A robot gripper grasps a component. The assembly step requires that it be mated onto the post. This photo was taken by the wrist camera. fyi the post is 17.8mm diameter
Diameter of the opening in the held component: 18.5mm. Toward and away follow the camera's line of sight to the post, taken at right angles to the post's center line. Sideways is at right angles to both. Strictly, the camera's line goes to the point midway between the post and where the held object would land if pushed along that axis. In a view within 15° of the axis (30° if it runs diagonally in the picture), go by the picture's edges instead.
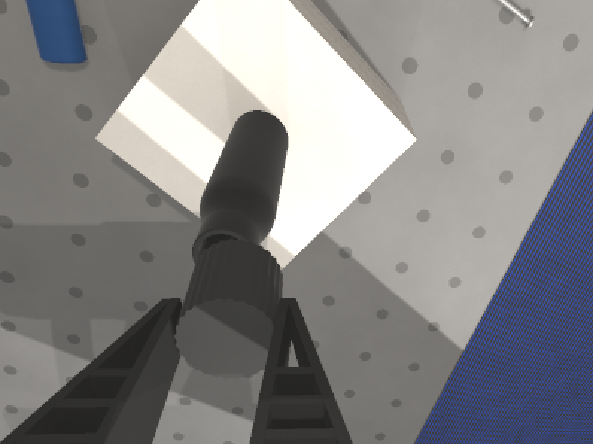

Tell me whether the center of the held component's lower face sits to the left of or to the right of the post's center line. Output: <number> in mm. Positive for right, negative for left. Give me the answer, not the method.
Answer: 5
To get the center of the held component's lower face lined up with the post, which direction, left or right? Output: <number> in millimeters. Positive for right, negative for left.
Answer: -5
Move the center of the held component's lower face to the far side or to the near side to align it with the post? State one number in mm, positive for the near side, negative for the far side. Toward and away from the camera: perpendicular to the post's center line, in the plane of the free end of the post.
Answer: -5
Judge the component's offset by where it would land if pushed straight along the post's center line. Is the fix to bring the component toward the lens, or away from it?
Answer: Away from the lens, 5 mm.
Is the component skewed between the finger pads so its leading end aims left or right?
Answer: Left
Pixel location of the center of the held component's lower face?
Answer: x=239, y=277
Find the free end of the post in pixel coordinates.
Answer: x=224, y=257
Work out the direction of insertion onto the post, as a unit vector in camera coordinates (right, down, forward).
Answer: [-0.10, -0.59, 0.80]
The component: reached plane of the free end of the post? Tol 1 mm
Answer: No
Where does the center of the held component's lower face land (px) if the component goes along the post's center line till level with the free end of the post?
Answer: x=246, y=246
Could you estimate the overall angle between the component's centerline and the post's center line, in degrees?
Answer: 2°
